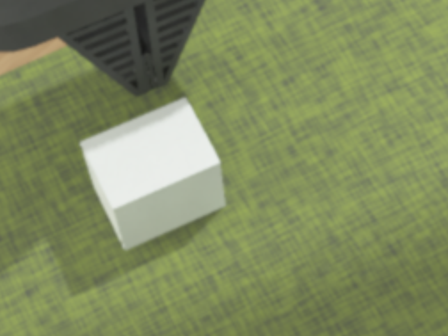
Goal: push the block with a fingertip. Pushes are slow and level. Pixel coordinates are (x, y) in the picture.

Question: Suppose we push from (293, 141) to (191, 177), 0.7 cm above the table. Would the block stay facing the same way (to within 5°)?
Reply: Yes
